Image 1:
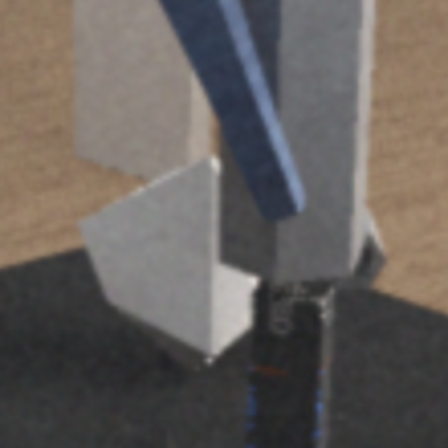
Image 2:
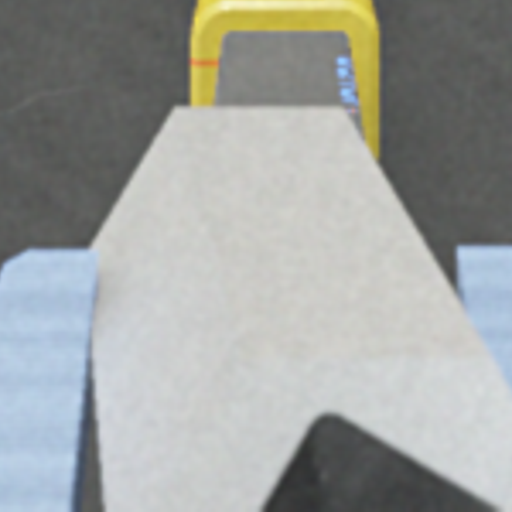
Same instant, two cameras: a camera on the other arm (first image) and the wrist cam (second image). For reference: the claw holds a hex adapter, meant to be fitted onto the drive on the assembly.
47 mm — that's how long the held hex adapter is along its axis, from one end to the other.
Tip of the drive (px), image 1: (293, 286)
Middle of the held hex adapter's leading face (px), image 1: (291, 255)
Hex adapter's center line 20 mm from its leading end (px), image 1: (294, 103)
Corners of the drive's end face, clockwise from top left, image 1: (263, 271), (335, 277), (324, 302), (249, 296)
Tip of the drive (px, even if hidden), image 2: (287, 226)
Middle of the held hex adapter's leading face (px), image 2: (254, 255)
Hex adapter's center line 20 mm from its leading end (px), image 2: (290, 362)
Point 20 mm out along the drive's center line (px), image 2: (288, 327)
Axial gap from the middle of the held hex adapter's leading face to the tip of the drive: 3.5 mm
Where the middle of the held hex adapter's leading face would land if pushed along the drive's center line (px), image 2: (255, 239)
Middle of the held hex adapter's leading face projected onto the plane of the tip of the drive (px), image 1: (290, 281)
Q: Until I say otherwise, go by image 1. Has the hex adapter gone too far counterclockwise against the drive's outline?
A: No
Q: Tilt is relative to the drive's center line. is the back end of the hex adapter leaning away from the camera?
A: no
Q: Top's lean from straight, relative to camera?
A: 6° toward the camera.
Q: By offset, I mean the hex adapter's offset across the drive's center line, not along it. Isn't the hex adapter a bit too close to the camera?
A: No
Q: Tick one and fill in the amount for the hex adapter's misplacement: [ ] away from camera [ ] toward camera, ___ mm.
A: Away from camera, 2.0 mm
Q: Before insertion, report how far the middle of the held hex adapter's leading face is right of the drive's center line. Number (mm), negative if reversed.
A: -0.4
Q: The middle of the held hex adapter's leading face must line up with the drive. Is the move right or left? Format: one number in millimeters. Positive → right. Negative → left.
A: 0.4
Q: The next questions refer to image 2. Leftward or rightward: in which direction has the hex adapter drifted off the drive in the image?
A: Leftward
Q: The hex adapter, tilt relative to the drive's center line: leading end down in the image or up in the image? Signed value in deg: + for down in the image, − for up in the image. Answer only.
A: 0
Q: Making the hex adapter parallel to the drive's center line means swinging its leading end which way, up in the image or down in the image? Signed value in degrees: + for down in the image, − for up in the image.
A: 0
